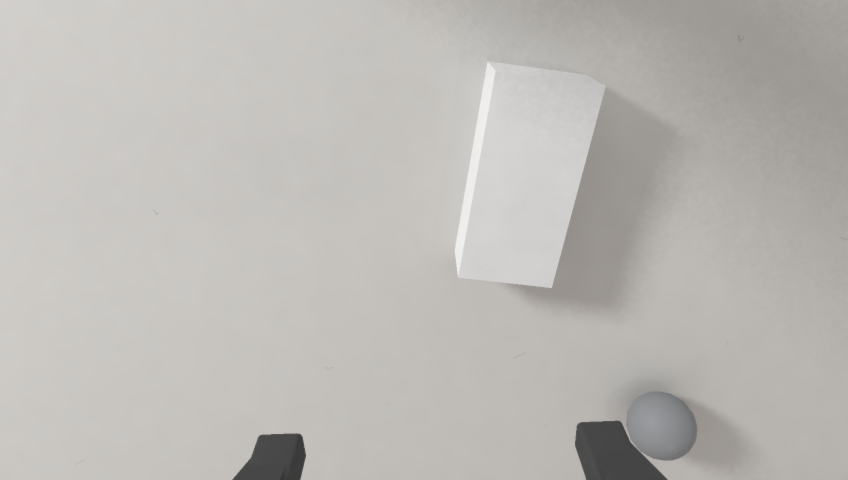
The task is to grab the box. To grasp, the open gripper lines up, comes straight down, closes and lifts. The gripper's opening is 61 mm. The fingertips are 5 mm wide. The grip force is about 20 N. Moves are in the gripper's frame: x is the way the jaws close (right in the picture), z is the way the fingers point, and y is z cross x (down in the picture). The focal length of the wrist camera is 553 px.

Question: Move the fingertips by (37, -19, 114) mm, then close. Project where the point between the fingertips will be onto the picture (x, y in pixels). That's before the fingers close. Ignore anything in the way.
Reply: (521, 181)

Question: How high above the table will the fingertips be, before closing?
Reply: 13 mm

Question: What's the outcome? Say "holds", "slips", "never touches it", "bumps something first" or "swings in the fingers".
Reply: holds

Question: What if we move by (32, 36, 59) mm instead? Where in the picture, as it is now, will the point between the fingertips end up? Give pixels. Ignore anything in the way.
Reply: (530, 383)

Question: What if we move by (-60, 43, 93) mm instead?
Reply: (290, 350)

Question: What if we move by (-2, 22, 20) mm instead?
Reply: (433, 446)

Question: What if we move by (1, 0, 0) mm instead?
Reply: (444, 439)

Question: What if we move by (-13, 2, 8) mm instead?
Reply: (382, 421)

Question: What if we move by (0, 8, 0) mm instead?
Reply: (440, 464)

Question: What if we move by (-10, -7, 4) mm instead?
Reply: (395, 402)
